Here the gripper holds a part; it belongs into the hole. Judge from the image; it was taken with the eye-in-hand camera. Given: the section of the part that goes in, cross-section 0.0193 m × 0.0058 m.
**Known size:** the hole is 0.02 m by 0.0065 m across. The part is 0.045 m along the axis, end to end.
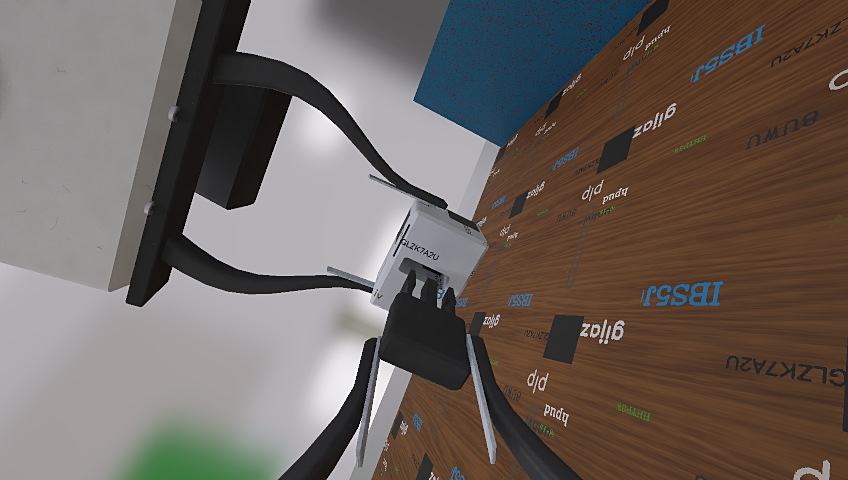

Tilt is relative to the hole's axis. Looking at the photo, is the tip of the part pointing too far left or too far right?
It's pointing too far right.
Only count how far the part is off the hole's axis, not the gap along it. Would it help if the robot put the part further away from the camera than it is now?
No
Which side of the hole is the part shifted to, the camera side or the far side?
The far side, 1.0 mm.
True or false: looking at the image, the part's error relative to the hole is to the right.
True
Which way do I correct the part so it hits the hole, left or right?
left
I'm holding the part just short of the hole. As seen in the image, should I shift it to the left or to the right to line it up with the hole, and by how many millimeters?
To the left, 1.6 mm
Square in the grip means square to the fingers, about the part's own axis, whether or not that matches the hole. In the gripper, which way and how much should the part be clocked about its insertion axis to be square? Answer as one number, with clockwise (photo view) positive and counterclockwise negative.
-27°
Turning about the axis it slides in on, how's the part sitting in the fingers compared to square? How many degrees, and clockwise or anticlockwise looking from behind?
27 degrees clockwise
